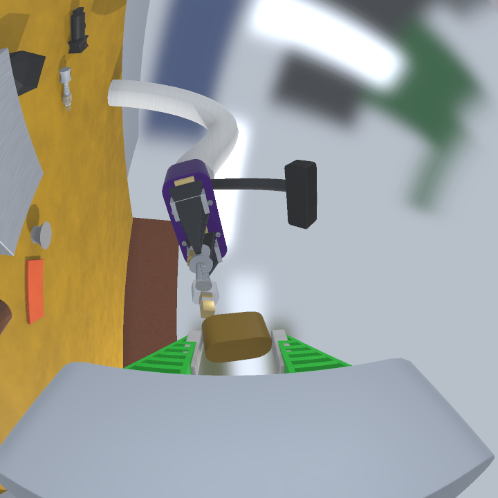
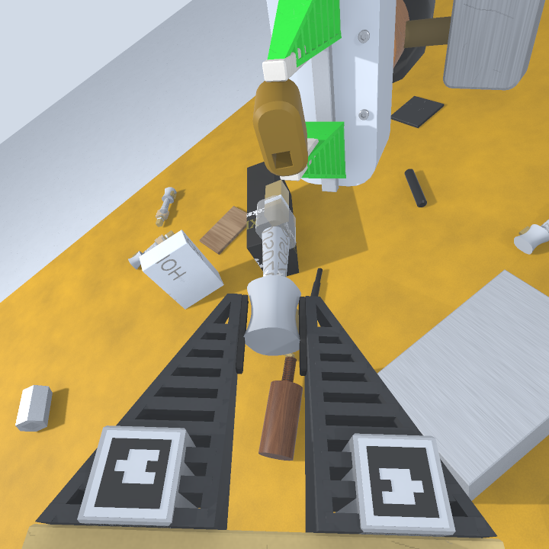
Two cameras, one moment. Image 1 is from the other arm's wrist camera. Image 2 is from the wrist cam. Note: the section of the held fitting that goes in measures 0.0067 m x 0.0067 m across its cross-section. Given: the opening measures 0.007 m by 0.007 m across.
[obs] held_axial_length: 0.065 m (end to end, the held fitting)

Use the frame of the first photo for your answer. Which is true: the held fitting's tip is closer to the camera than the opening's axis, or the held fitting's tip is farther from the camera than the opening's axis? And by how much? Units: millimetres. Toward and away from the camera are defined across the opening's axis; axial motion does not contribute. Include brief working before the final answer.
The first photo: tip at x=208, y=314, opening at x=219, y=324
The second photo: tip at x=277, y=188, opening at x=282, y=160
Let g be the gap along the axis, d the offset away from the first photo's camera, and s the offset to the right in the first photo
s ≈ -4.9 mm
In the first photo it looks 6.5 mm out along the axis: 0.76 g - 0.66 d - 0.02 s = 6.5
In the second photo it looks -1.7 mm across the axis (right is positive): -0.99 d - 0.11 s = -1.7
Solving: g = 10.4 mm, d = 2.3 mm
Answer: farther, 2.3 mm
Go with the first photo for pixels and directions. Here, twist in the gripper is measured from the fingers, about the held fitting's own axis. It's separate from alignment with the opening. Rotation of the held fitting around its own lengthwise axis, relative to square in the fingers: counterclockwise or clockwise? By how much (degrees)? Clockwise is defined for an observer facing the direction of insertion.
counterclockwise, 29 deg
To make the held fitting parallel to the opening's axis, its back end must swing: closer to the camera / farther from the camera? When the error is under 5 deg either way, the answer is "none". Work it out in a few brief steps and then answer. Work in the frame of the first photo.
Tip at x=208, y=314
50 mm back along its center line: x=200, y=263
If it were straight, that would be at x=200, y=264
The difference has a component of 0.1 px closer to the camera
At about 1.16 px/mm, that's 0.1 / 1.16 = 0.1 mm
Its back end leans asin(0.1 / 50) = 0° that way
Answer: none
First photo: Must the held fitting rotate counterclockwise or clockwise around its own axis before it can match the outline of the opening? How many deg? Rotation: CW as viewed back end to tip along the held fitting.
clockwise, 14 deg
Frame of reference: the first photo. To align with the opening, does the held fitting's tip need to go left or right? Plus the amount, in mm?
right, 4.9 mm
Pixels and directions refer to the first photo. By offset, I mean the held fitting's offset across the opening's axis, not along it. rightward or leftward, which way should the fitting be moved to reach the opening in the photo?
rightward
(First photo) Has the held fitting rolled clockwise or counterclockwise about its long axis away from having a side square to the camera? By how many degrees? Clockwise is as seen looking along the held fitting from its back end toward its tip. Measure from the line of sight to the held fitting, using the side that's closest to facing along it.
Unclear from this view: probably between 0 deg and 28 deg counterclockwise. I'd look again from closer, or from another side.
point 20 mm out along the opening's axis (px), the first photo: x=214, y=299
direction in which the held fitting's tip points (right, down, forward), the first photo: [0.23, 0.52, -0.82]
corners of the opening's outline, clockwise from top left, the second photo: x=271, y=154, x=289, y=151, x=293, y=166, x=275, y=169
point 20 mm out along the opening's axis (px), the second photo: x=281, y=195
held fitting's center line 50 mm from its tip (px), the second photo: x=274, y=297
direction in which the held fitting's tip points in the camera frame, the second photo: [0.03, -0.80, 0.60]
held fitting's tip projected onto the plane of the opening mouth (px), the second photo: x=278, y=171
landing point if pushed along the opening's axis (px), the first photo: x=210, y=328
